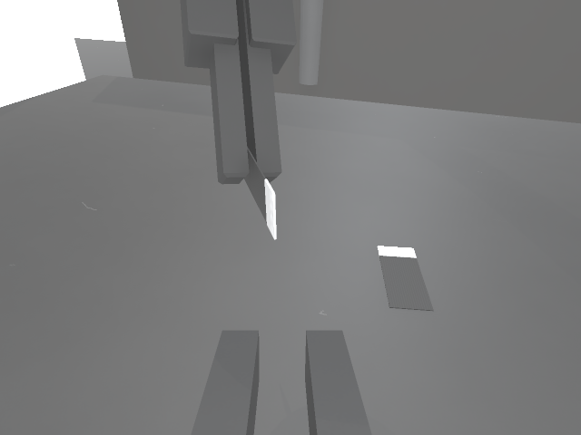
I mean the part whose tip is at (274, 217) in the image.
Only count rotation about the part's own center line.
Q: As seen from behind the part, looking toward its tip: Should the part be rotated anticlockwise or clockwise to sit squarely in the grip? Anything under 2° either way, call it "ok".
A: Anticlockwise
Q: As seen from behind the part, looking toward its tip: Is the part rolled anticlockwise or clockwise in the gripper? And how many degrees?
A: Clockwise, 10°
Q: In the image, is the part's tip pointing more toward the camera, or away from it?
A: Toward
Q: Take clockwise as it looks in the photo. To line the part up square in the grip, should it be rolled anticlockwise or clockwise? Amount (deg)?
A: Clockwise, 10°
